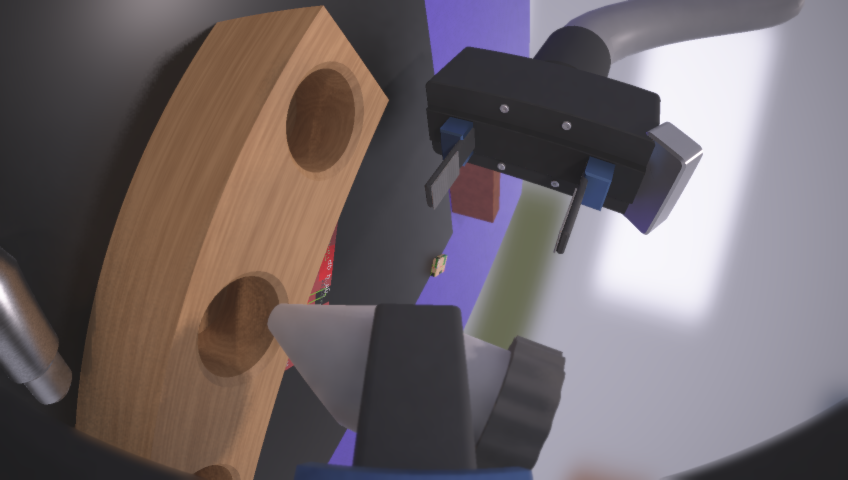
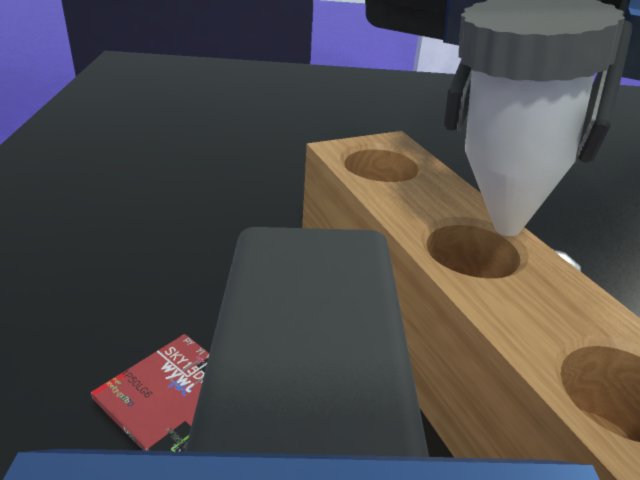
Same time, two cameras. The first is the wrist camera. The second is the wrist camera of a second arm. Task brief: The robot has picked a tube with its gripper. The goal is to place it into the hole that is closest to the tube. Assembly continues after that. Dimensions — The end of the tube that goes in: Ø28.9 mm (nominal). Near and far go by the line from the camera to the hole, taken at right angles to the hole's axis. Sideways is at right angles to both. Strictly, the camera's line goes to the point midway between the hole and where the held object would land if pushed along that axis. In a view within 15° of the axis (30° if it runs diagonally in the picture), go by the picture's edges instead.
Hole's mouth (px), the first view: (246, 331)
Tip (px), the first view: (277, 317)
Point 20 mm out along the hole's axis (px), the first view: (302, 364)
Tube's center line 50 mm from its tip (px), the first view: (475, 411)
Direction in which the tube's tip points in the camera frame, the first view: [-0.91, -0.34, 0.25]
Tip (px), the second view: (507, 229)
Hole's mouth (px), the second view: (474, 245)
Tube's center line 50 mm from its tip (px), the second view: (532, 62)
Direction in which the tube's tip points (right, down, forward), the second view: [0.07, 0.81, 0.58]
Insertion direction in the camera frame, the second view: [-0.06, 0.82, 0.57]
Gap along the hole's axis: 11 mm
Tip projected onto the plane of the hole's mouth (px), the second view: (498, 258)
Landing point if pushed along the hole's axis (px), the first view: (248, 300)

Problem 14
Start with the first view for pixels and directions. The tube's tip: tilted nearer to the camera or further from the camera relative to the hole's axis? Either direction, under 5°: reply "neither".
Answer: Nearer

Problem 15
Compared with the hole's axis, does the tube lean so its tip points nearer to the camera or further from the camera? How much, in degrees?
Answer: Nearer, 7°

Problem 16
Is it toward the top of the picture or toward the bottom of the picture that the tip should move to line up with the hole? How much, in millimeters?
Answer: Down, 7 mm

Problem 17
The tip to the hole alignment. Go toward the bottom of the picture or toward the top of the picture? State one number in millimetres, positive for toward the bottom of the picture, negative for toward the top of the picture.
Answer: +7

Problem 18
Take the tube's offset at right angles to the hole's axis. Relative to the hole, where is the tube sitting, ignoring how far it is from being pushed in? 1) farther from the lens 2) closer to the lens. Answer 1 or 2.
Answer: 2

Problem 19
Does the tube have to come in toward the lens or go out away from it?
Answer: out
